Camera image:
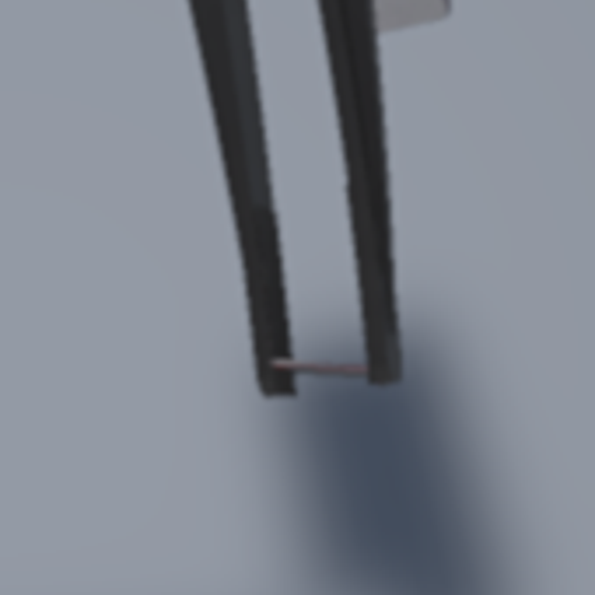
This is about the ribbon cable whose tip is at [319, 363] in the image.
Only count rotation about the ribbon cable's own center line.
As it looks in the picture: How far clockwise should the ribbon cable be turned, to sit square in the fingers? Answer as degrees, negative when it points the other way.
-9

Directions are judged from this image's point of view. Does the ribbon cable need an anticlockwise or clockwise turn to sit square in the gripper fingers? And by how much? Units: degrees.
9 degrees anticlockwise
